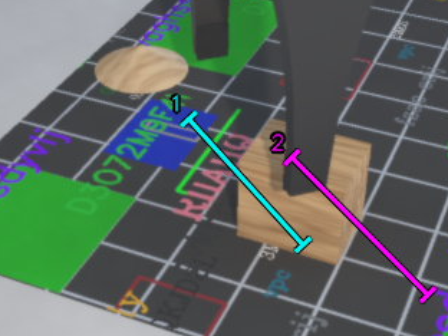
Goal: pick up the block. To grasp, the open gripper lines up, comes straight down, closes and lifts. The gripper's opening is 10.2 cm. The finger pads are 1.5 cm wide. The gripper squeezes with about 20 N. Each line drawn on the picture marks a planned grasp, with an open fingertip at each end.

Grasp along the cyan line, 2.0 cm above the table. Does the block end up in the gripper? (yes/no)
no
